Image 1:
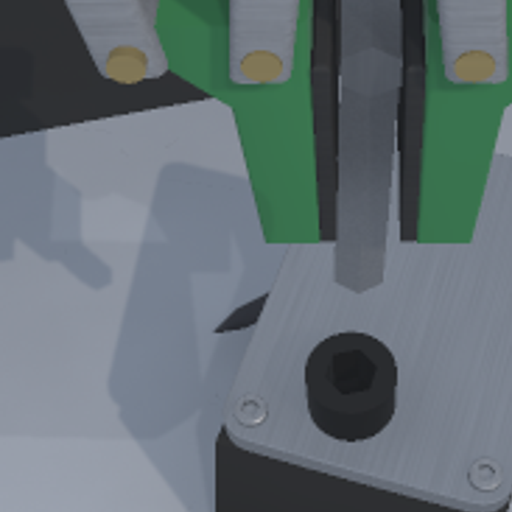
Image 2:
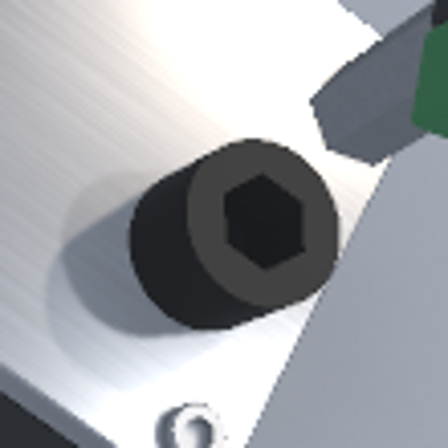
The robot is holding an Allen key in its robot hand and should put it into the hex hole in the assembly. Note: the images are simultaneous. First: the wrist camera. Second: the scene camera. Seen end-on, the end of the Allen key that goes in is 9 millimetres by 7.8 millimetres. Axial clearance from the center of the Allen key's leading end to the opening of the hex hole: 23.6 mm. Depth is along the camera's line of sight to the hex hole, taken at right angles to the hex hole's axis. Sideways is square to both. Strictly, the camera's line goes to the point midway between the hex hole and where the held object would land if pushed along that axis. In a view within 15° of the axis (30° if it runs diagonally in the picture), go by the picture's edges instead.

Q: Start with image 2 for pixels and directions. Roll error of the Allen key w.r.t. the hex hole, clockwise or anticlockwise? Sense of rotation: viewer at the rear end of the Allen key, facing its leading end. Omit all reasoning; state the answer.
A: Anticlockwise

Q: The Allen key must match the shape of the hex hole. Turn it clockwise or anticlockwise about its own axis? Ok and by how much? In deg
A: 17 deg clockwise

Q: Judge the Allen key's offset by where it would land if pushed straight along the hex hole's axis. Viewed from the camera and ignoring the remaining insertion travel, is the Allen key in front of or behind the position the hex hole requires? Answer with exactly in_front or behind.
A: in_front

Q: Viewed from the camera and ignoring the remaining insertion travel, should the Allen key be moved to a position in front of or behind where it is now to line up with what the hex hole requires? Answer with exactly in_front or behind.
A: behind

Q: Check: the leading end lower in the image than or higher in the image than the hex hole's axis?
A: Higher

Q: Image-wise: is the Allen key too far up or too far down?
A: Too far up

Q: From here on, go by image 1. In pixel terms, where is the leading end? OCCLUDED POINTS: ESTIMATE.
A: (358, 273)

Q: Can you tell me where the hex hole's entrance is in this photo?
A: (350, 371)

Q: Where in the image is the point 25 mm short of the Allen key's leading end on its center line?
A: (364, 171)

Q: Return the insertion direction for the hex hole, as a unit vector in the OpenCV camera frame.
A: [0.01, 0.59, 0.81]

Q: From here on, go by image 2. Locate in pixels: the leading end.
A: (353, 118)

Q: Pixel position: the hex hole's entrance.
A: (264, 222)

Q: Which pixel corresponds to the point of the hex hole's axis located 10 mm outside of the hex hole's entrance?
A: (321, 196)

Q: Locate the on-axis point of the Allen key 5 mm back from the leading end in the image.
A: (384, 98)

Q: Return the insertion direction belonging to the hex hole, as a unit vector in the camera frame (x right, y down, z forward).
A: [-0.31, 0.26, 0.92]

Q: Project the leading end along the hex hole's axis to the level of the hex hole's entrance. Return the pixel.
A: (215, 188)

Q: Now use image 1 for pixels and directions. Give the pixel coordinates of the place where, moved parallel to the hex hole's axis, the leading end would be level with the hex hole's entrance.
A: (359, 344)

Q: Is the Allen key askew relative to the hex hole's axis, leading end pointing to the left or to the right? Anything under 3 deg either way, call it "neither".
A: neither

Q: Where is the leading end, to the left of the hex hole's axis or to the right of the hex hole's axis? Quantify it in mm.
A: 1.6 mm right

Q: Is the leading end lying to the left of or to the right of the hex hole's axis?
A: Right
